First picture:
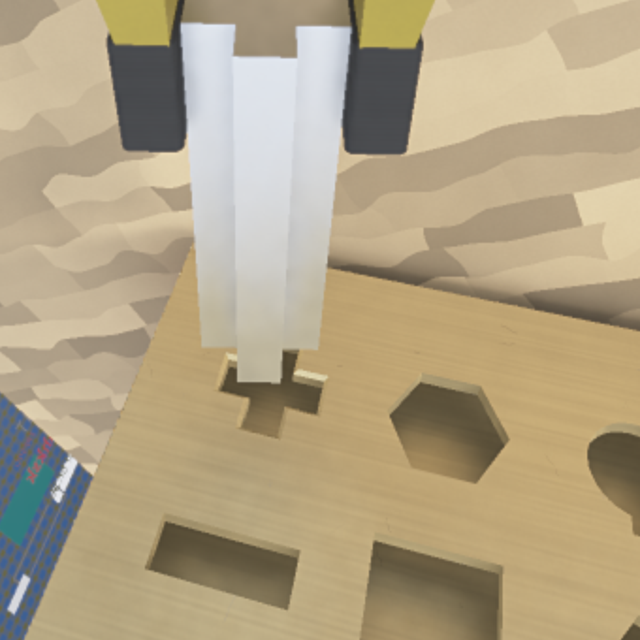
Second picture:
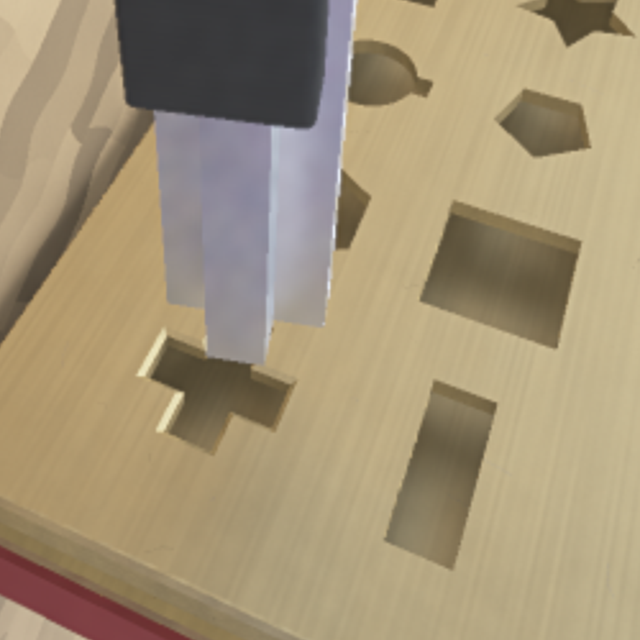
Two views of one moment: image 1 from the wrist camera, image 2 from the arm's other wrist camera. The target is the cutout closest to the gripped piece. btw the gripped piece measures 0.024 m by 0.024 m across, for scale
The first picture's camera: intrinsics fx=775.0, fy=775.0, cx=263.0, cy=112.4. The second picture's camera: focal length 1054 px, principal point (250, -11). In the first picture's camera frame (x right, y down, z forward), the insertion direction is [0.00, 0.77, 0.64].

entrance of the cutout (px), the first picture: (271, 383)
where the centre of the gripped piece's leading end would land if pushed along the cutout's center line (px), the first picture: (260, 407)
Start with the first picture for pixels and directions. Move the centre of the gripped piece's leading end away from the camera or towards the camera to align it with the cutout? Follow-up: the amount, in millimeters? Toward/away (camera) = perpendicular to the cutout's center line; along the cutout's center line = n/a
6.2 mm away
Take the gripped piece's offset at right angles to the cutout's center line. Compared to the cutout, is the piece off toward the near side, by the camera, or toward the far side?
Toward the near side, 6.2 mm.
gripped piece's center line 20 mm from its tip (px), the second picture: (251, 207)
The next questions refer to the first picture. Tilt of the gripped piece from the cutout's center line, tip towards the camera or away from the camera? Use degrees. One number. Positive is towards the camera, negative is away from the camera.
0
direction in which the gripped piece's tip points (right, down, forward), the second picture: [-0.01, 0.78, 0.63]
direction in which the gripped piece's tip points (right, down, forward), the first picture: [-0.01, 0.77, 0.64]
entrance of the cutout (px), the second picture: (217, 377)
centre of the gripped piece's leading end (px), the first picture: (260, 330)
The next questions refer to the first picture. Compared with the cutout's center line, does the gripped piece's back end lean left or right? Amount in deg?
1° right
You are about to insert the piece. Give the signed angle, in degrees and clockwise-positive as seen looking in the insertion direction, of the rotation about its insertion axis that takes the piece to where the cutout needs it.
+13°
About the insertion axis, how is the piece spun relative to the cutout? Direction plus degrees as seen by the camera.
CCW 13°
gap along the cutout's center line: 30.5 mm
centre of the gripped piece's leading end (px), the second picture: (249, 291)
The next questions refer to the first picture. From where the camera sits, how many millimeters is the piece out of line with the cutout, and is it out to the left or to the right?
2.6 mm, to the left
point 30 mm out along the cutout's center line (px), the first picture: (273, 307)
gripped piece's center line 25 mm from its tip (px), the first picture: (261, 252)
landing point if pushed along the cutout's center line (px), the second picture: (249, 396)
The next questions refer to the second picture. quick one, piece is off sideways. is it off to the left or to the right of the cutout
to the right
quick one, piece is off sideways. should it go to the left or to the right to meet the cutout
to the left
